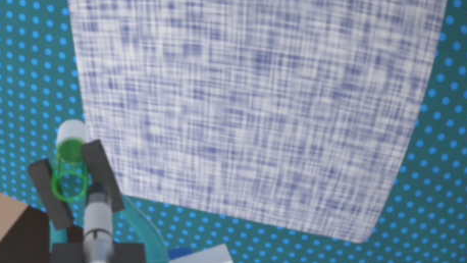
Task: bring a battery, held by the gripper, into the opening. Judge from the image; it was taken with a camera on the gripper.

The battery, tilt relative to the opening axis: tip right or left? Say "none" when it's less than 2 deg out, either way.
none
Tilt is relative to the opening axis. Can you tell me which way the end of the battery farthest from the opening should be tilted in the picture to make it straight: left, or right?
Right
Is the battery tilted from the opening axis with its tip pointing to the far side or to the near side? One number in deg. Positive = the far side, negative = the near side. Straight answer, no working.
-4.6
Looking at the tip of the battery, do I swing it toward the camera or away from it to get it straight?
Away
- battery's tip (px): (98, 191)
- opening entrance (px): (70, 186)
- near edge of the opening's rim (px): (70, 174)
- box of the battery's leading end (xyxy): [86, 181, 110, 200]
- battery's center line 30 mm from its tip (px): (98, 242)
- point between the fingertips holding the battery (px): (98, 252)
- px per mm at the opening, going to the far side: 2.0
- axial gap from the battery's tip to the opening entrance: 2.5 mm
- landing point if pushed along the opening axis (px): (98, 187)
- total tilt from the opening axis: 4.8 deg
